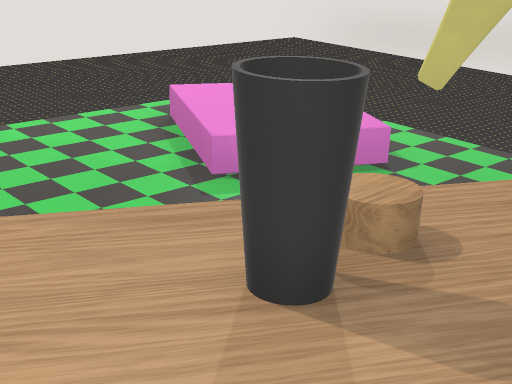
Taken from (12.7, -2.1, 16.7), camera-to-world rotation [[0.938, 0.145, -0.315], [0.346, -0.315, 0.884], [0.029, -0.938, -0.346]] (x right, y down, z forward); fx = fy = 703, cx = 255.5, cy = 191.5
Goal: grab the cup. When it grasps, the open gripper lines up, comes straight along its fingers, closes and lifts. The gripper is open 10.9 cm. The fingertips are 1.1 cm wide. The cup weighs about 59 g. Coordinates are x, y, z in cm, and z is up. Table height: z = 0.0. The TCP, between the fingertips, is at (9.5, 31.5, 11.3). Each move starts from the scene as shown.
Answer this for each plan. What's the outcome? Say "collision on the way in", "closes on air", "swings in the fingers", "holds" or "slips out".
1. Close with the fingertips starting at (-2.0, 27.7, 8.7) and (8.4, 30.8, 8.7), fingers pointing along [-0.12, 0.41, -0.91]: holds
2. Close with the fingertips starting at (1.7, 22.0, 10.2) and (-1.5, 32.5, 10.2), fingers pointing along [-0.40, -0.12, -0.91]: slips out
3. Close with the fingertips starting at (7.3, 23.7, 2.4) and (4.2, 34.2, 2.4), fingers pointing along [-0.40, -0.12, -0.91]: collision on the way in
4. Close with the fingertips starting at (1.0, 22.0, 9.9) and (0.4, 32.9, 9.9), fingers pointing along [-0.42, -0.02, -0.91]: slips out
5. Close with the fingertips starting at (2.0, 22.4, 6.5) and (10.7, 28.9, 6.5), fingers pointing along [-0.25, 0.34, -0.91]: closes on air
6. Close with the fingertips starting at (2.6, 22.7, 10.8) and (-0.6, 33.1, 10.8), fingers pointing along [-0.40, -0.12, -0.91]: slips out
